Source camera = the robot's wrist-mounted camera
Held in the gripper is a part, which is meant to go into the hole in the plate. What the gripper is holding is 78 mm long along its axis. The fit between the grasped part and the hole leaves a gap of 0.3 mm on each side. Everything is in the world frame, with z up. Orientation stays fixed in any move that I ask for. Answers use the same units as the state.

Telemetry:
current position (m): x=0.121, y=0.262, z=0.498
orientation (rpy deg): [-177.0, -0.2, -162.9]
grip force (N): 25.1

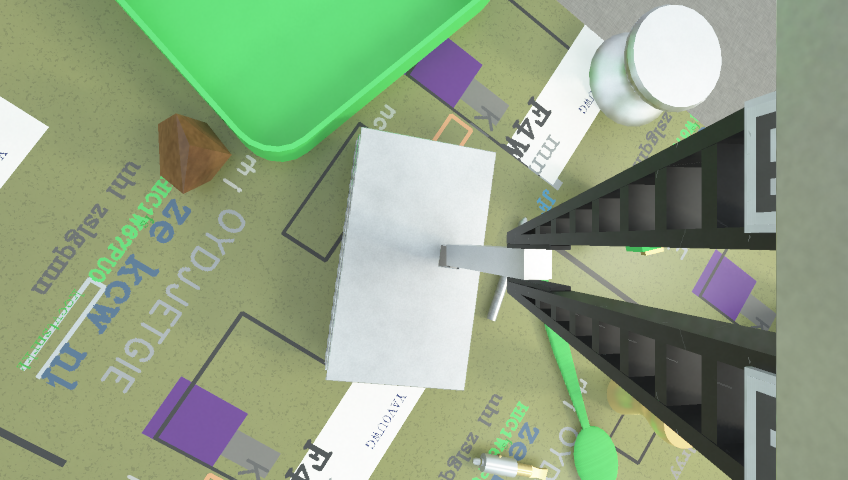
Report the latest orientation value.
[-177.0, -0.2, -162.9]
